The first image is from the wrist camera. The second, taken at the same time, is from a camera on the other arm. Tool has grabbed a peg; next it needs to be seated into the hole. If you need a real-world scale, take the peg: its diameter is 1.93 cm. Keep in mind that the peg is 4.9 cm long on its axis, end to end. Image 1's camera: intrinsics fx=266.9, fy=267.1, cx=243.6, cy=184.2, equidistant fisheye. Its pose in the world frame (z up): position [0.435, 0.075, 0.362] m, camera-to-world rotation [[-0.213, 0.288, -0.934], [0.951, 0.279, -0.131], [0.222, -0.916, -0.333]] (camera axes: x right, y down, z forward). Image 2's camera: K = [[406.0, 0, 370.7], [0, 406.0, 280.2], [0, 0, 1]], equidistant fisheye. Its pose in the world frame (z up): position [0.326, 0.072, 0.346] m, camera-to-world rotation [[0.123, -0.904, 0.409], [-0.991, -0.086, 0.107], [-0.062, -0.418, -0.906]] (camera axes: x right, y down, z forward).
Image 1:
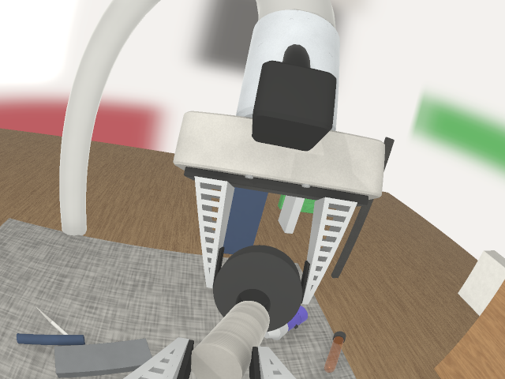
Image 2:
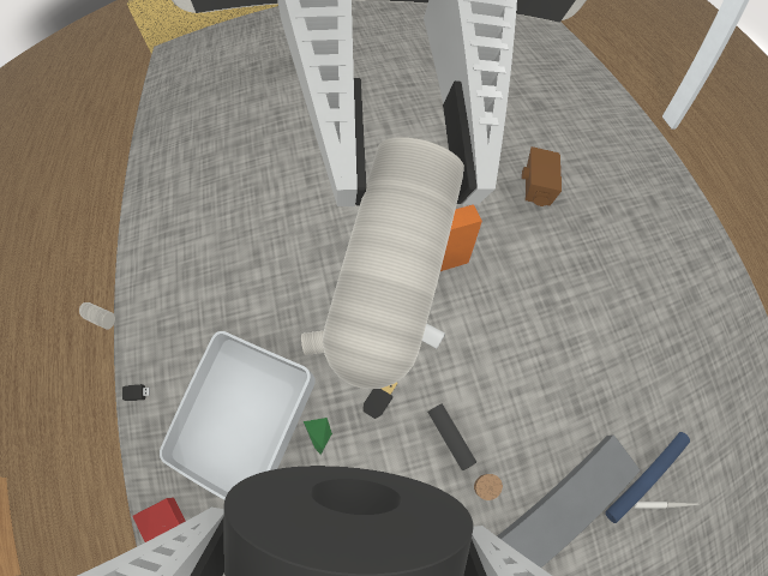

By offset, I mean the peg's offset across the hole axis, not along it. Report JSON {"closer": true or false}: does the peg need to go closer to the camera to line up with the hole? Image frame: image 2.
{"closer": false}
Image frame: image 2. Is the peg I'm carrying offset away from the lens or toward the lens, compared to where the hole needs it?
It's offset toward the lens.
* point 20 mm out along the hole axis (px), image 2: [364, 414]
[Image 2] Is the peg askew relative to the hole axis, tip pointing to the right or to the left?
left
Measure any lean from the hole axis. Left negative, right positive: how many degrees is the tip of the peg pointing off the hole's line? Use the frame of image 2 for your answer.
-10°
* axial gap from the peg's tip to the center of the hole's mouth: 27.7 mm
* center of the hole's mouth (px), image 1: [252, 304]
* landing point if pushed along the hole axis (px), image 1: [258, 291]
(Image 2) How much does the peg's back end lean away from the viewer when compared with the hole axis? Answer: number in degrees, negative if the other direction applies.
0
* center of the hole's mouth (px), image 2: [355, 495]
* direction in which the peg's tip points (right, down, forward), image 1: [0.30, 0.03, 0.95]
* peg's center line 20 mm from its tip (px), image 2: [385, 289]
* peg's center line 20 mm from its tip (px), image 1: [241, 331]
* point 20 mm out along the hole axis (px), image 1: [248, 320]
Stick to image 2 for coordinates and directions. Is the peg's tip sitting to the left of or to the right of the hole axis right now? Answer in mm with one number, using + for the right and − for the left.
-1.8
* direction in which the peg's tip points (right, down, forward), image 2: [-0.27, 0.96, -0.11]
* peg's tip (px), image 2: [358, 386]
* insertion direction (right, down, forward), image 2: [-0.10, 0.99, -0.12]
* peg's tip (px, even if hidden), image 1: [254, 312]
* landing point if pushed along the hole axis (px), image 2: [346, 511]
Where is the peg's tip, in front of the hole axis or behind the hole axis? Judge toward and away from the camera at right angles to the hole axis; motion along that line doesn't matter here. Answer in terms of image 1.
in front
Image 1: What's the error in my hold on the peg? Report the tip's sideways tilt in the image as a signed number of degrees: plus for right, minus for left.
10°
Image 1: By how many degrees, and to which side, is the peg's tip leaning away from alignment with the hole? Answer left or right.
10 degrees, right
